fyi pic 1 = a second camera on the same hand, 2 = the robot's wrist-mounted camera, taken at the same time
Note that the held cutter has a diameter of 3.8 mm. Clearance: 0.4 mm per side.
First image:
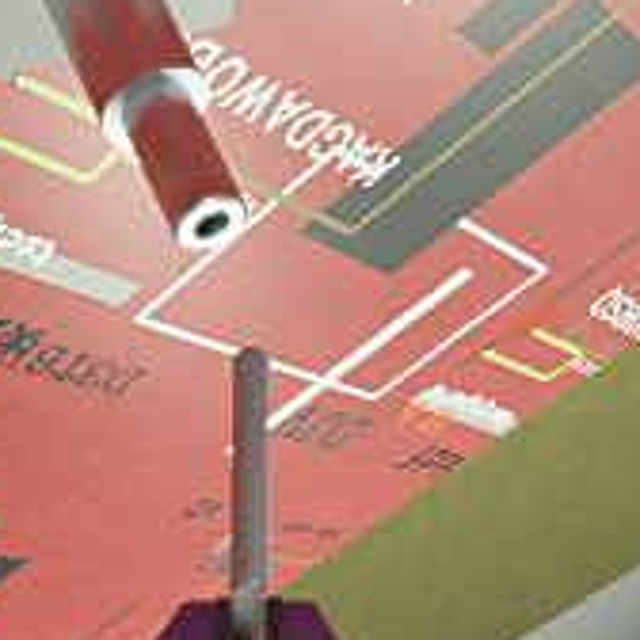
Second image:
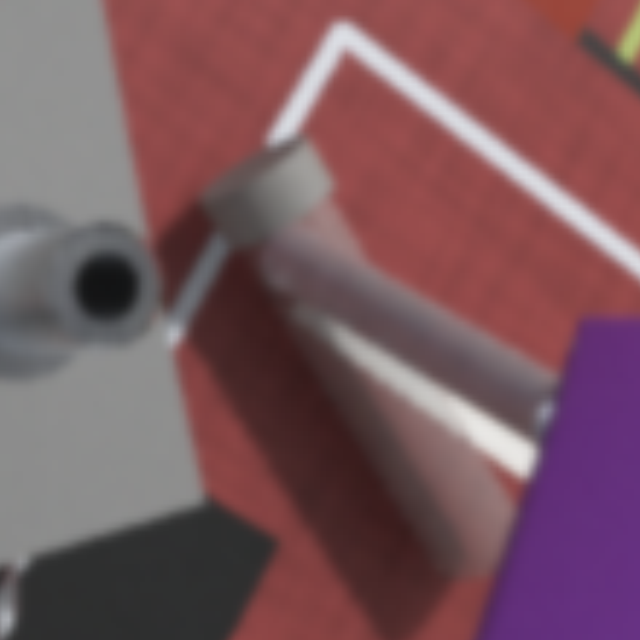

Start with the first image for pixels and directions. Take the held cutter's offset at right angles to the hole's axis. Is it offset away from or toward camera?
Away
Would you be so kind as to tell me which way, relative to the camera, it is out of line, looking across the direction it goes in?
Away from the camera
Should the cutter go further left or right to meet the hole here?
right
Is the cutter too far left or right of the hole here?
left
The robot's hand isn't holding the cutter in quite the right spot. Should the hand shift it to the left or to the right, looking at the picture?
It should shift it to the right.
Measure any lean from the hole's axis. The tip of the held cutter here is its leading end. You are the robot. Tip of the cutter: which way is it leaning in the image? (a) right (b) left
a
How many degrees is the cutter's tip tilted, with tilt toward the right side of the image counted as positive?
23°
